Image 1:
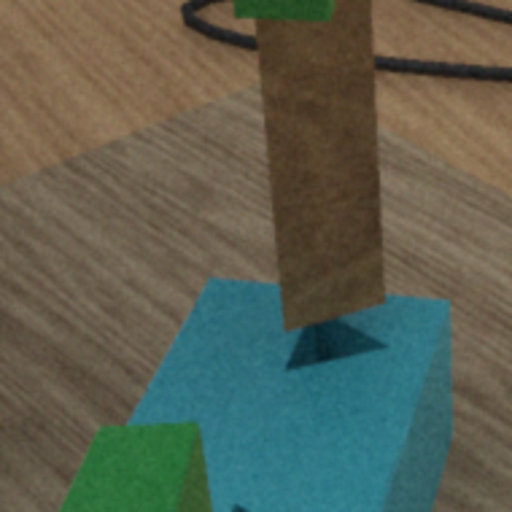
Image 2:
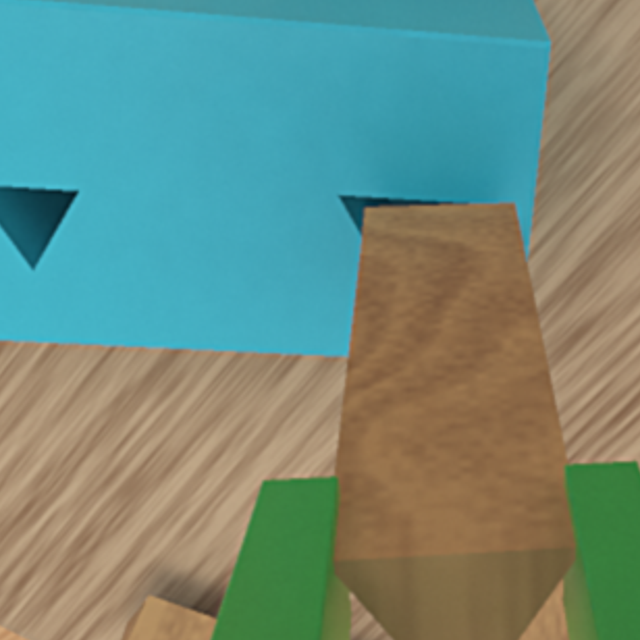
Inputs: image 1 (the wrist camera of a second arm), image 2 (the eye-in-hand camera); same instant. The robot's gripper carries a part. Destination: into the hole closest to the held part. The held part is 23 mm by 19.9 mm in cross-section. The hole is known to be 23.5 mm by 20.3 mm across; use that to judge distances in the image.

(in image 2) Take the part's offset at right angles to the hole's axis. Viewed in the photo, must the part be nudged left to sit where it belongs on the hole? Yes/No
Yes

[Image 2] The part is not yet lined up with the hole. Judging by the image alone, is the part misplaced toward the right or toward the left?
Toward the right

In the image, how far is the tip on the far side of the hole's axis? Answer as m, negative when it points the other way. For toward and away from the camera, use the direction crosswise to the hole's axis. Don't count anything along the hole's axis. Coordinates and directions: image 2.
-0.0017

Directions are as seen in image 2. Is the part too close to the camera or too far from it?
Too close

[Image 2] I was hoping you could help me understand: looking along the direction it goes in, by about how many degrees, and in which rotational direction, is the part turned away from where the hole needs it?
6° counterclockwise

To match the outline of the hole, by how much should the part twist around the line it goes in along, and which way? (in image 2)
Clockwise, 6°.
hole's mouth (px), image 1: (329,341)
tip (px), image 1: (324,301)
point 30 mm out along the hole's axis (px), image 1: (320,224)
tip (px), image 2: (442,244)
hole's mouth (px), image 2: (409,238)
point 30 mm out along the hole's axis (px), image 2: (407,322)
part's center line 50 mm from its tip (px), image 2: (449,411)
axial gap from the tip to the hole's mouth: 0.0067 m
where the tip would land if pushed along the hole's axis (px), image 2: (441,228)
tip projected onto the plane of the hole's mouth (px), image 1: (325,326)

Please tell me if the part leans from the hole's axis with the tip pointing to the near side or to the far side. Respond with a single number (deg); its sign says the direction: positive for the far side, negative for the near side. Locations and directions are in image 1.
0

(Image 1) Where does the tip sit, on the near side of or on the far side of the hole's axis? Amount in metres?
far side, 0.0054 m
